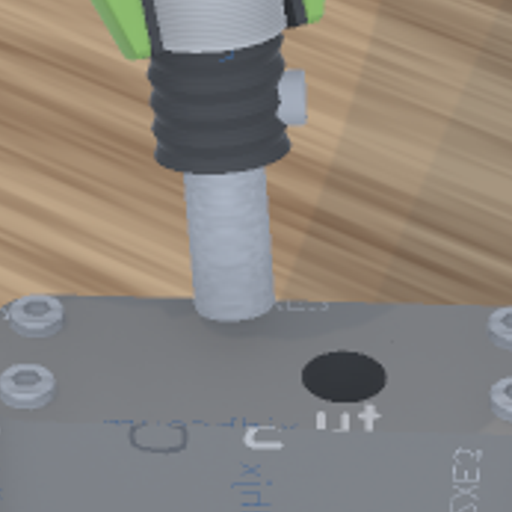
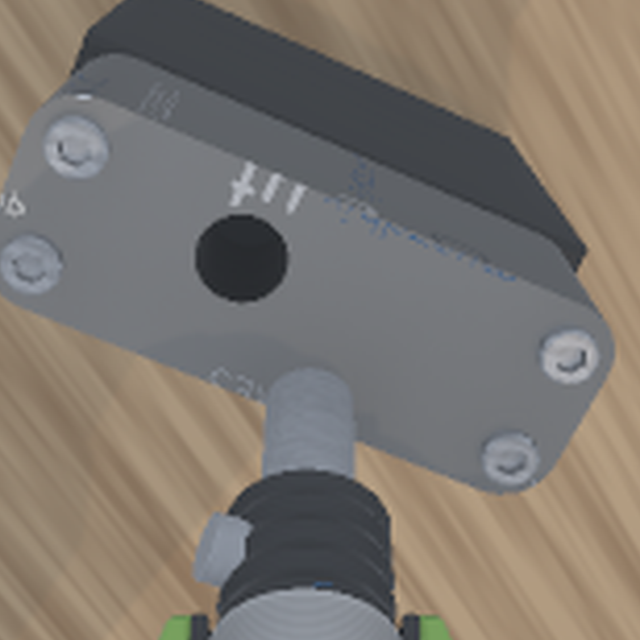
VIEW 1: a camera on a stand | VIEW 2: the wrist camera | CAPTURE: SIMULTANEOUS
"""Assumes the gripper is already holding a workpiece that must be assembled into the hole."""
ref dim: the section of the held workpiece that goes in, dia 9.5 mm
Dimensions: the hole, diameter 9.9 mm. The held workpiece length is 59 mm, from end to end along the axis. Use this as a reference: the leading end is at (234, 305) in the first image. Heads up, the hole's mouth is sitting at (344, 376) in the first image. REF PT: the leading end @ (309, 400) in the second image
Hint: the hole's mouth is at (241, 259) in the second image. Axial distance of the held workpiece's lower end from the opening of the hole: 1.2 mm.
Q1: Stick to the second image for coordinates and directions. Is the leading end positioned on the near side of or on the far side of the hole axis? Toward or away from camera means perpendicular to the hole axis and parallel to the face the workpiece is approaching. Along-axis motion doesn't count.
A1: far side

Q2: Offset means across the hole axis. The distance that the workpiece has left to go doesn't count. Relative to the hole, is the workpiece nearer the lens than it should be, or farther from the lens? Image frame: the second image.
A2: Farther

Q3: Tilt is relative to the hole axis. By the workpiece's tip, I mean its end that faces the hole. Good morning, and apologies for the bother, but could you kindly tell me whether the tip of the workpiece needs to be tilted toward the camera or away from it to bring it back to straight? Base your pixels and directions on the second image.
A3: Away

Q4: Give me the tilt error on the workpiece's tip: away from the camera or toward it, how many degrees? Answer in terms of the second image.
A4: Toward the camera, 14°
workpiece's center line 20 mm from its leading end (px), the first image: (222, 146)
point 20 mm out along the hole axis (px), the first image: (348, 234)
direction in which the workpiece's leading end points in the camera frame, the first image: [0.08, 0.91, 0.41]
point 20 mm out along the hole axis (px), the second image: (230, 330)
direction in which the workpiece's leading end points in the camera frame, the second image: [0.01, -0.58, 0.82]
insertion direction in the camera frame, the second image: [0.00, -0.36, 0.93]
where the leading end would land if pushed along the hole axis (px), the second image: (309, 396)
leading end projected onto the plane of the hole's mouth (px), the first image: (234, 314)

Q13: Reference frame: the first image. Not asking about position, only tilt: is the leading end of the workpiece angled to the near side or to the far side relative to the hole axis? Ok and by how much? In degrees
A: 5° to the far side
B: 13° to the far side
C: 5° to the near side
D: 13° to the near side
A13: D

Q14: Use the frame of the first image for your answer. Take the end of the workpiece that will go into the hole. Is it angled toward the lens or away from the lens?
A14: Toward the lens

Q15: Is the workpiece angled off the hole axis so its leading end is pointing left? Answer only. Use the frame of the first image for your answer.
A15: no

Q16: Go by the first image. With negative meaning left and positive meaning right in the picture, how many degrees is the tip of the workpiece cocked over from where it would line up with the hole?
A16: 5°
